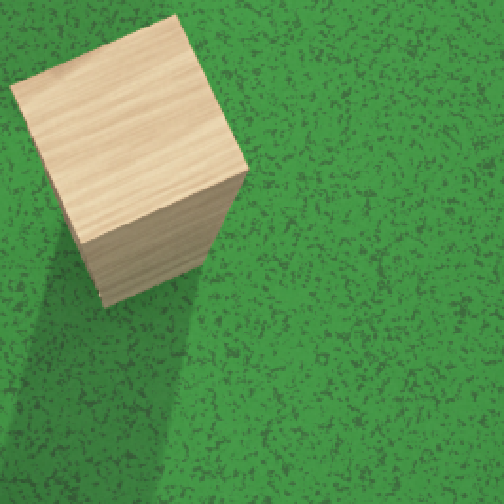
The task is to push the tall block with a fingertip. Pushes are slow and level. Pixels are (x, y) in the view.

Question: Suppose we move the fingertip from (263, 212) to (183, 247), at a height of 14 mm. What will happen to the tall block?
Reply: It slides, and turns clockwise by about 15° (seen from above).
